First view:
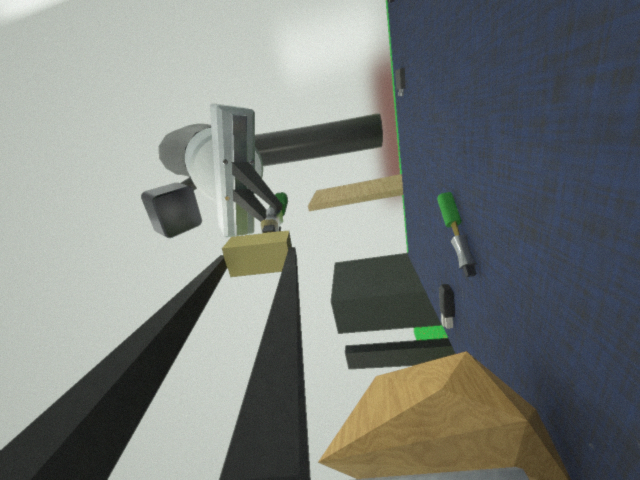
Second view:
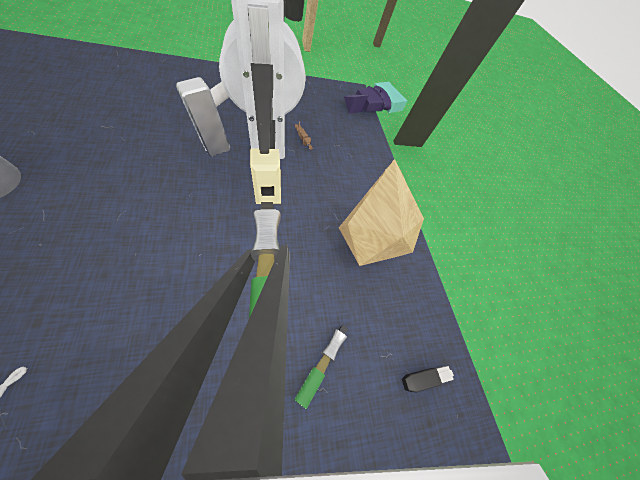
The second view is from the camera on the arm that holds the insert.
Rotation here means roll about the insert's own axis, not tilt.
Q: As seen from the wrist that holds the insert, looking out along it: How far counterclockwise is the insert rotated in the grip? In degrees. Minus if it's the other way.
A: -11.7

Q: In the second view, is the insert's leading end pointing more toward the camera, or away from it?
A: Away

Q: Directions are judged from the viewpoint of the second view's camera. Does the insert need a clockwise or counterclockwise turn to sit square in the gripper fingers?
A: Counterclockwise
